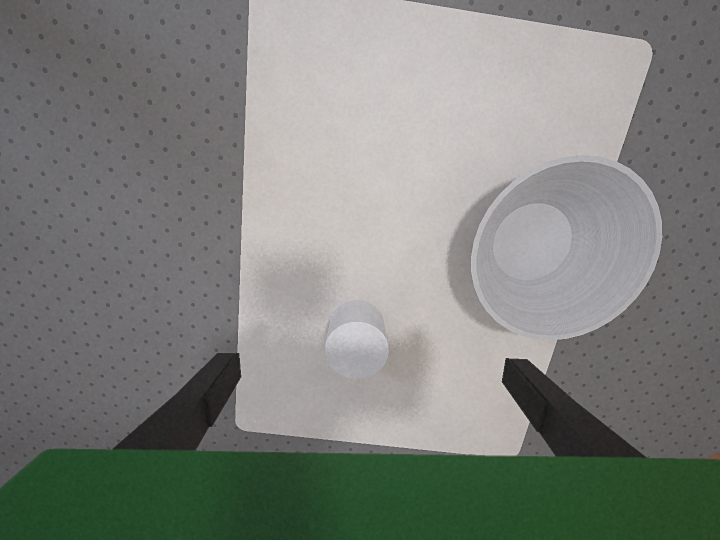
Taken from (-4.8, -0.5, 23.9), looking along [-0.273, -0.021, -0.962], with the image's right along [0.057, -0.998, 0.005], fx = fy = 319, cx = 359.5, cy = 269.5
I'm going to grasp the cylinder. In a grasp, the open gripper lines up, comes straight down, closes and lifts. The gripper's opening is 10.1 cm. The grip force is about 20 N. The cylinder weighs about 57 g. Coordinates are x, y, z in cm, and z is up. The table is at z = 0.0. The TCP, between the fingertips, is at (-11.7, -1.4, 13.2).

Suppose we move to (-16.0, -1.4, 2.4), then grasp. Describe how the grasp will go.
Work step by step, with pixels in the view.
Open fingertips: (293, 334) and (429, 337)
Their height above the table: 2.4 cm
Way in: clear.
The fingers overlap it by 1.6 cm from their tips.
Width at the pads: 4.4 cm
Once gripped, the pads press on it head-on.
Weight: about 57 g
Center of mass: (356, 337), 0.4 cm horizontally from the middle of where it's gripped
The pads can hold that.
Answer: It's held firmly, and lifts cleanly.

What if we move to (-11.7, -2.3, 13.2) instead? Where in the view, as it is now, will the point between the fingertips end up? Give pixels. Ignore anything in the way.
(395, 368)

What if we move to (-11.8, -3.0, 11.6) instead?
(407, 350)

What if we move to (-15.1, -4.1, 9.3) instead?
(415, 384)
